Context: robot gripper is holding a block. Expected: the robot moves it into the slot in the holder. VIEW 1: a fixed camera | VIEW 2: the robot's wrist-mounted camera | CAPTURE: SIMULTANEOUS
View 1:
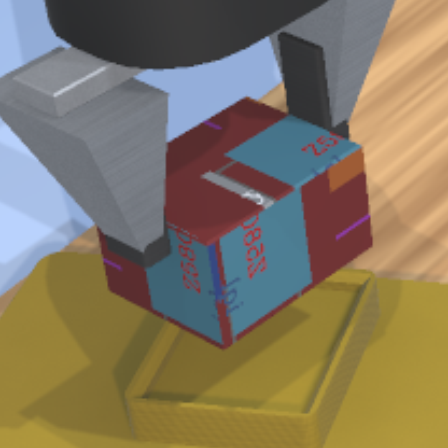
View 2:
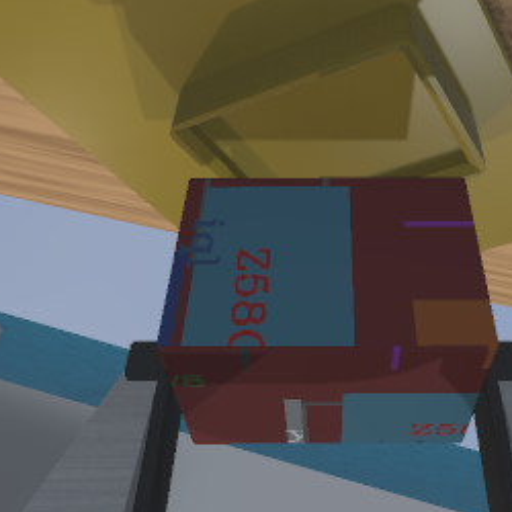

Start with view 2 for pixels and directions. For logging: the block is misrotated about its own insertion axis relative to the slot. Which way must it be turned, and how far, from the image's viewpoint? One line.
counterclockwise 27 degrees
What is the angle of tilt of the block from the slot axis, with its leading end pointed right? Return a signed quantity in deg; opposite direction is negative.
0
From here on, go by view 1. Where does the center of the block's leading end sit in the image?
(243, 270)
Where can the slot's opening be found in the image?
(255, 333)
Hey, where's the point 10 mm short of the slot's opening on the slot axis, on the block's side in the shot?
(250, 301)
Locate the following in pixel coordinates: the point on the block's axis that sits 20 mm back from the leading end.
(233, 202)
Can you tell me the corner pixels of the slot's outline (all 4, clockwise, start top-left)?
(211, 265), (362, 277), (303, 407), (139, 392)
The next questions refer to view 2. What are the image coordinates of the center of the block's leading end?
(327, 235)
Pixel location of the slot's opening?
(332, 152)
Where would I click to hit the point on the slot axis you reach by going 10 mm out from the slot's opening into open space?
(332, 189)
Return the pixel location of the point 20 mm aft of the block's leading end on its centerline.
(327, 336)
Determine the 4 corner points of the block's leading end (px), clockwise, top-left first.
(193, 178), (460, 177), (437, 282), (216, 283)
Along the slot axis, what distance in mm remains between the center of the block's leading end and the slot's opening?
20.5 mm
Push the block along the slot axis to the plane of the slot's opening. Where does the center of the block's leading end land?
(327, 154)
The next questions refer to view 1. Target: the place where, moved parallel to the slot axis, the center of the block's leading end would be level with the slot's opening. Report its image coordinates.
(253, 336)
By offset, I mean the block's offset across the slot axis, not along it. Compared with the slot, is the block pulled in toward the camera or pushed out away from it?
Pulled in
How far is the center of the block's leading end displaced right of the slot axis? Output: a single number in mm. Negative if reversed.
-0.5
